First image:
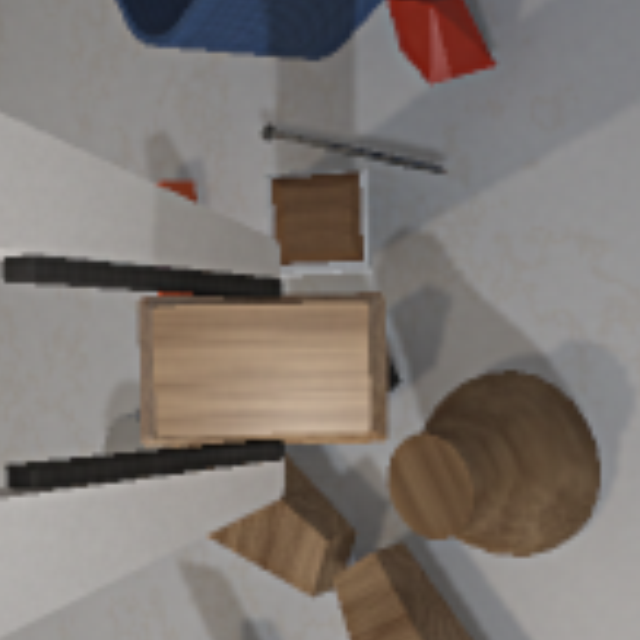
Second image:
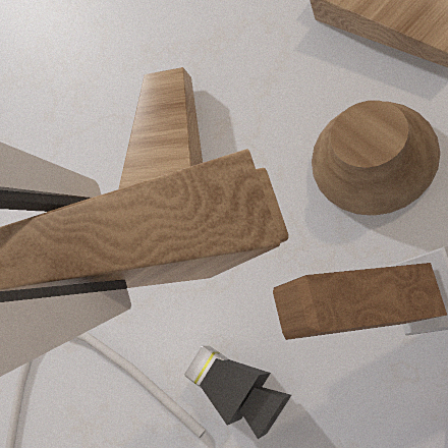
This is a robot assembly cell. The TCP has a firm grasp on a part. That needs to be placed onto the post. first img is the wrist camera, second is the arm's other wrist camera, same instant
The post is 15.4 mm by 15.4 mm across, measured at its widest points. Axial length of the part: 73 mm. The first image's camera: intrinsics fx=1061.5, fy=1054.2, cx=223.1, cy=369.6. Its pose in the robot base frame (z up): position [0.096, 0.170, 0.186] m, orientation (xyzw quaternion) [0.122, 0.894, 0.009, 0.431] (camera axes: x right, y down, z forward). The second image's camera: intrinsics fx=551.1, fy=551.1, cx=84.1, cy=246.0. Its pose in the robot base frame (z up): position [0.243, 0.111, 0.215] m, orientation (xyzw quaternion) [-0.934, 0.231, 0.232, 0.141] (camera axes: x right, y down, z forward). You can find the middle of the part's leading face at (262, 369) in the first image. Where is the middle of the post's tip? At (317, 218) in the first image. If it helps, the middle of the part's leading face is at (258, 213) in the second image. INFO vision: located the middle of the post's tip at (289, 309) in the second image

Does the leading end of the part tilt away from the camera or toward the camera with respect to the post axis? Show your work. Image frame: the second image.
If it were straight, the part would be seen about 56° from end-on
It's seen about 57° from end-on
Its tail end leans 57 - 56 = 1° away from the camera, so its leading end points toward the camera
Final answer: toward
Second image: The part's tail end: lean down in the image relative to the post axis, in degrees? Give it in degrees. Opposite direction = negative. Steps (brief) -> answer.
Leading end at (258, 213)
50 mm back along its center line: (79, 251)
If it were straight, that would be at (76, 224)
The difference has a component of 26.6 px down in the image
At about 4.15 px/mm, that's 26.6 / 4.15 = 6.4 mm
Its tail end leans asin(6.4 / 50) = 7° that way, so its leading end points up in the image
Final answer: 7
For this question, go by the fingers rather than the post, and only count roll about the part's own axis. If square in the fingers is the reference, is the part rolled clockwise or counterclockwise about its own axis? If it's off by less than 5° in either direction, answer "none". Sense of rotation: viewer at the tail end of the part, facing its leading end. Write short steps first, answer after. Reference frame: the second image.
Across its leading end, its midline runs from (247, 179) to (270, 248)
Square in the fingers, that would run from (247, 179) to (270, 248)
So it's rolled about 0°
Final answer: none
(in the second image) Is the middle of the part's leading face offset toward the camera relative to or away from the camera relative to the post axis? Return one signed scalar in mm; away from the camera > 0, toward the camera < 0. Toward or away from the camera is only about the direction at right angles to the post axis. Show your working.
Leading end at (258, 213), post at (289, 309)
Gap along the axis ≈ 9.7 mm
Pushed straight on, it lands at (289, 211)
Its miss has a component of 11.4 px toward the camera
Scale that way ≈ 2.33 px/mm
Offset = 11.4 / 2.33 = 4.9 mm
Final answer: -4.9
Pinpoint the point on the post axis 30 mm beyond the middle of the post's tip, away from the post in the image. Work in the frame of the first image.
(317, 214)
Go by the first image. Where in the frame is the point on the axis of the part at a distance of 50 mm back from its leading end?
(262, 369)
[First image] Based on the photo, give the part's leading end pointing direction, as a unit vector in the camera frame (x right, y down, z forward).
[0.04, 0.00, 1.00]
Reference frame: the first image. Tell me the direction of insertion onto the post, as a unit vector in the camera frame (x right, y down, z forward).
[0.09, -0.12, 0.99]
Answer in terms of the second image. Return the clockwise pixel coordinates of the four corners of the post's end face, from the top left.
(272, 293), (296, 284), (307, 326), (282, 332)
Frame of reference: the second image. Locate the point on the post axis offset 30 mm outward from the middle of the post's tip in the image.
(190, 320)
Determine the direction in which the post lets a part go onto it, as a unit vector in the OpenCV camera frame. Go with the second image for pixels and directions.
[0.96, -0.07, 0.28]
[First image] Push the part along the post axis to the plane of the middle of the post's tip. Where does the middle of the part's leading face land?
(265, 362)
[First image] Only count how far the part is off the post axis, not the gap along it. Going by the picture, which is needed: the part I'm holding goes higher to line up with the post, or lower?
higher
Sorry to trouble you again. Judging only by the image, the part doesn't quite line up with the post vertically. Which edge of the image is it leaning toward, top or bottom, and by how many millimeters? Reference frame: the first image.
Bottom, 25.3 mm
